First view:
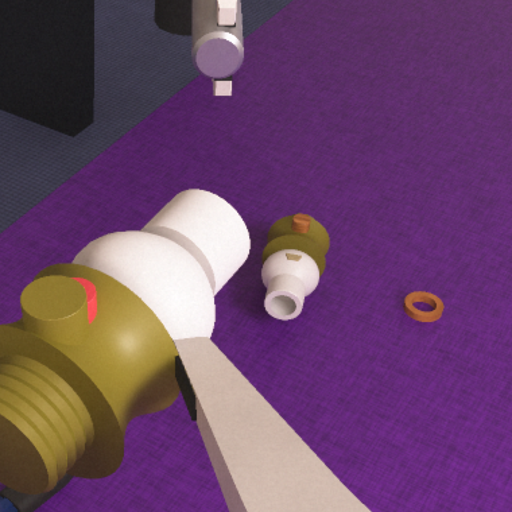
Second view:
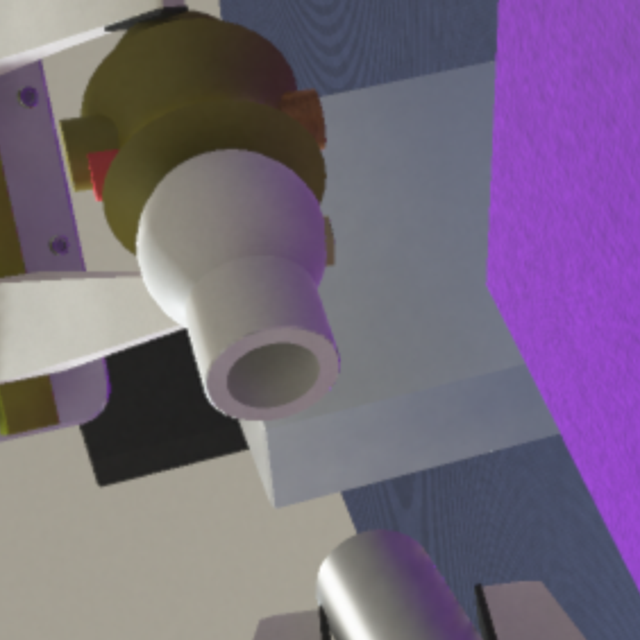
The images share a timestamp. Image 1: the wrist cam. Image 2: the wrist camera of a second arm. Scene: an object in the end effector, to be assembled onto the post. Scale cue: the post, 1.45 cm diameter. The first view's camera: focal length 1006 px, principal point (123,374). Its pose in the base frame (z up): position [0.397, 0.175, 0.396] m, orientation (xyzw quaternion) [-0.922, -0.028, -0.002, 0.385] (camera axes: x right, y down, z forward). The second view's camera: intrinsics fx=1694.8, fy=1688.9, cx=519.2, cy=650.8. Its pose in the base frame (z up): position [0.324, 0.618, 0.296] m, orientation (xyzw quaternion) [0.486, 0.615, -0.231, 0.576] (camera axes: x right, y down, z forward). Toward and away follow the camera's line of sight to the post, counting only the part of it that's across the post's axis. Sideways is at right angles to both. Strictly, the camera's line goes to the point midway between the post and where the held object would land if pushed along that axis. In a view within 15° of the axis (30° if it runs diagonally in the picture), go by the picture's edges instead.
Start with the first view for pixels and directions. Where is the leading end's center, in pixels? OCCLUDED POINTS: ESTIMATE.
(208,230)
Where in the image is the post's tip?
(217,58)
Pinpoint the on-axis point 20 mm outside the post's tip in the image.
(218,97)
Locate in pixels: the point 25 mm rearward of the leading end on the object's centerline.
(149,292)
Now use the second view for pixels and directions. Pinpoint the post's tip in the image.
(373,581)
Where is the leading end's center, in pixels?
(273,376)
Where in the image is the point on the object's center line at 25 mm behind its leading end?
(238,264)
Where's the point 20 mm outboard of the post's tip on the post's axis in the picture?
(340,521)
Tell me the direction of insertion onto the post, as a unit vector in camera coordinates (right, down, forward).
[0.29, 0.43, -0.85]
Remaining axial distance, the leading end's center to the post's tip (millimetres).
75 mm
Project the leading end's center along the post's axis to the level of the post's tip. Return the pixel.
(377,557)
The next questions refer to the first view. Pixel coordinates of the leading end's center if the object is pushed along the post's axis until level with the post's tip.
(206,61)
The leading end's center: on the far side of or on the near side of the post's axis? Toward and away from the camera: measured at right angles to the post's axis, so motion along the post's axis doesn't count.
Far side
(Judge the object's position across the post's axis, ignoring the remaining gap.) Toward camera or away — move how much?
1 mm toward the camera.
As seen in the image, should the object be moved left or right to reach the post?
Right
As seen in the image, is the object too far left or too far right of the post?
Too far left
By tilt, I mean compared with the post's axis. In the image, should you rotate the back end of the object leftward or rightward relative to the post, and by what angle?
Rightward, 31°
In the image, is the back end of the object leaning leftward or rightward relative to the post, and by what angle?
Leftward, 31°
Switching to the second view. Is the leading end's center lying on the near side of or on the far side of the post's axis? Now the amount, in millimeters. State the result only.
3 mm to the near side
